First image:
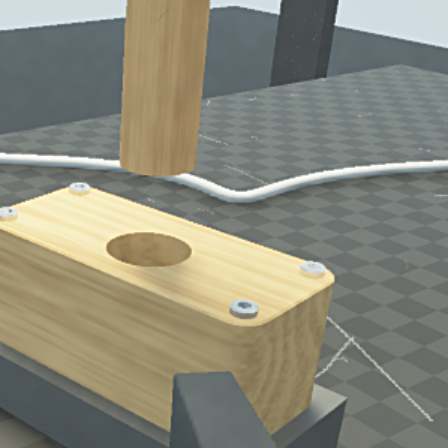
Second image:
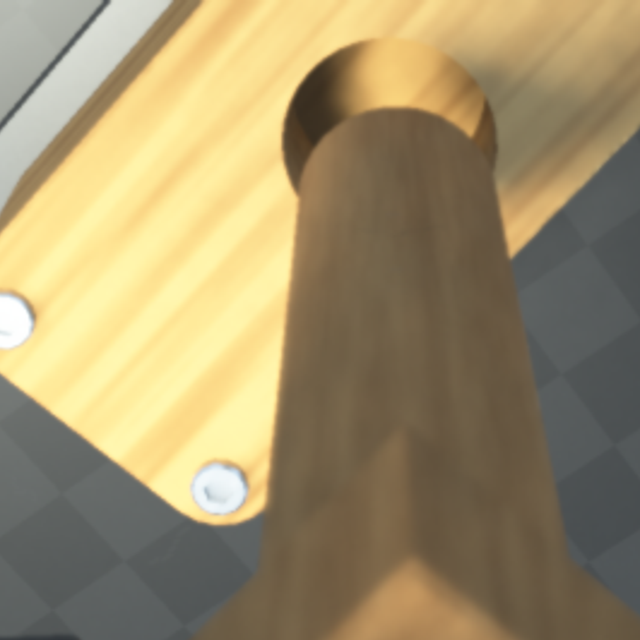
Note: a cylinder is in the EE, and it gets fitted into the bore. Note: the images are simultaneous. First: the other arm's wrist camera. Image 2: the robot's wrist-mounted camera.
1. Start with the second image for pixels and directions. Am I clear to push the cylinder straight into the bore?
Yes. It's lined up and straight, so slide it straight in.
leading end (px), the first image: (157, 163)
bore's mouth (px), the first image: (148, 248)
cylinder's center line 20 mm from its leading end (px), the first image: (163, 74)
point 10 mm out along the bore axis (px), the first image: (151, 210)
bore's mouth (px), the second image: (390, 146)
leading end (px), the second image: (398, 204)
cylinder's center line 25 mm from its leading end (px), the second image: (402, 301)
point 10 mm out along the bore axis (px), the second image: (390, 175)
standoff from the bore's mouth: 21.5 mm
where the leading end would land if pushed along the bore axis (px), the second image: (395, 139)
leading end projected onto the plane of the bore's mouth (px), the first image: (151, 249)
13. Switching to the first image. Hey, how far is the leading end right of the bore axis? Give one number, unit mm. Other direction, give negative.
0.7
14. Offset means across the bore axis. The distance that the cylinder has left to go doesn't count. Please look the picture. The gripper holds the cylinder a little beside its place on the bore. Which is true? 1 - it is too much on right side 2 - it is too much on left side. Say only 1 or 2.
1
